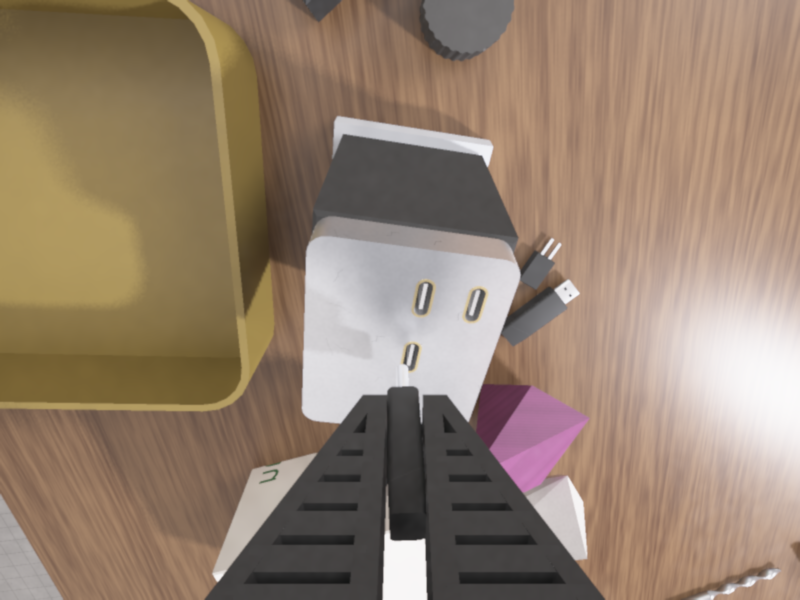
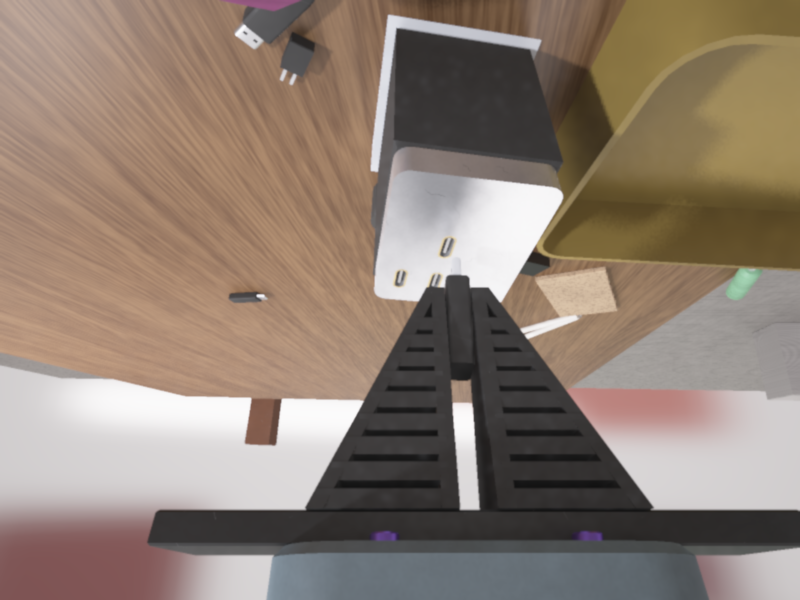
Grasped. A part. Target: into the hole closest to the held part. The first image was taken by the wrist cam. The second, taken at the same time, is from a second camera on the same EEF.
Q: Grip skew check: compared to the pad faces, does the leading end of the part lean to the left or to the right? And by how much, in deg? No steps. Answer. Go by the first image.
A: left, 2°
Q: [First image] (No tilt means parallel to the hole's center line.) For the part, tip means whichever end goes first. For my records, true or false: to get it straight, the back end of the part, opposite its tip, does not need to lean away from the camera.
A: True
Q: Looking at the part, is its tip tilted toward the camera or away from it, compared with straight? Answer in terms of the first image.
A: toward
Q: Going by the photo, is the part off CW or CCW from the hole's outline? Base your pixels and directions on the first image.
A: It's off 9° CCW.
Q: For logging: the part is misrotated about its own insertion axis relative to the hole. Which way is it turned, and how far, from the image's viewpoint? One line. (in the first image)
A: counterclockwise 9 degrees
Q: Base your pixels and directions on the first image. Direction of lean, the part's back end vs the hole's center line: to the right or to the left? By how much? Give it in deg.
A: right, 2°
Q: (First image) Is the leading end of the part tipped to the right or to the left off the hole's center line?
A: left
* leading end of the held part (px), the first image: (402, 376)
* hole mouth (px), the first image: (410, 357)
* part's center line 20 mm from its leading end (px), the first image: (404, 456)
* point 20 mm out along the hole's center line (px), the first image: (411, 426)
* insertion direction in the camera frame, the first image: [0.00, -0.59, 0.81]
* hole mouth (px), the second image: (447, 247)
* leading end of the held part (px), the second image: (455, 266)
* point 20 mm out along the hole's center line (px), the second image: (450, 305)
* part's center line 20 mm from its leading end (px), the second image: (457, 325)
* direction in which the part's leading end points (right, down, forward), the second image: [0.03, -0.81, 0.58]
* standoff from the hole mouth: 7 mm
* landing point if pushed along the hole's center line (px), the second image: (453, 248)
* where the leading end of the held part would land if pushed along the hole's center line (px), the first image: (402, 356)
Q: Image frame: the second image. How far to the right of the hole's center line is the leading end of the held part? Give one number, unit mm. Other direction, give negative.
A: 2
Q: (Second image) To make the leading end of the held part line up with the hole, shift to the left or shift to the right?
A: left
